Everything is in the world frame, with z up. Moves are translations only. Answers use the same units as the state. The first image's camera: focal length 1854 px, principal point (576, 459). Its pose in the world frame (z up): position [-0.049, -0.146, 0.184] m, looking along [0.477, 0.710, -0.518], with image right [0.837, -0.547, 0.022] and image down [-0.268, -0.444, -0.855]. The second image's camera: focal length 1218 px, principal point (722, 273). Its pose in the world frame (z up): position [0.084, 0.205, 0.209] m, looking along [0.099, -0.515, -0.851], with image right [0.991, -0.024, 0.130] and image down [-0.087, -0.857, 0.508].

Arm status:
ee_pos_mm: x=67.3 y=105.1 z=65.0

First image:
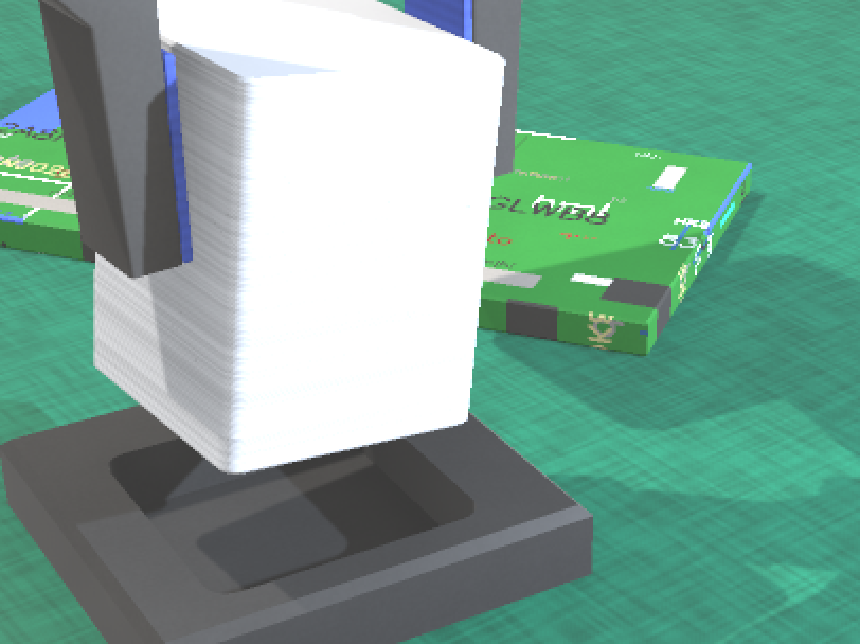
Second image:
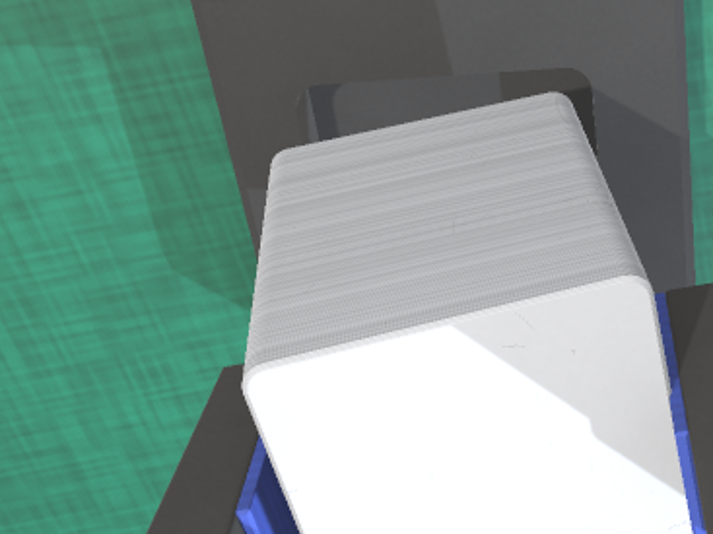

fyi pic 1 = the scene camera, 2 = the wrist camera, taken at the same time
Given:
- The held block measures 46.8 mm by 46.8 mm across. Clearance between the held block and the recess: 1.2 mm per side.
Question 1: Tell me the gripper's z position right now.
65.0 mm
